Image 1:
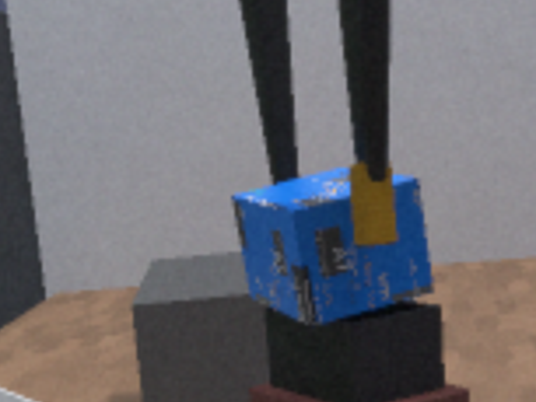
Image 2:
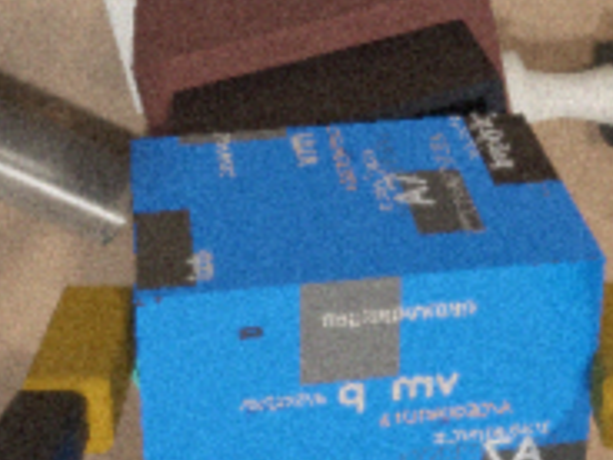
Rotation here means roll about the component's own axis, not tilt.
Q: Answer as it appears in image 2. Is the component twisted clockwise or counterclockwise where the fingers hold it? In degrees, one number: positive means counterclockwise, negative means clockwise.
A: -1

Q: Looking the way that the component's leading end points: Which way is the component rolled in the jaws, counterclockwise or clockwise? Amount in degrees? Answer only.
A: 1° clockwise

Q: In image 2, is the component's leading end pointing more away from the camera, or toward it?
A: away

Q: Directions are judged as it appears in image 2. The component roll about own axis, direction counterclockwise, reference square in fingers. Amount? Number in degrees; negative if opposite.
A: -1
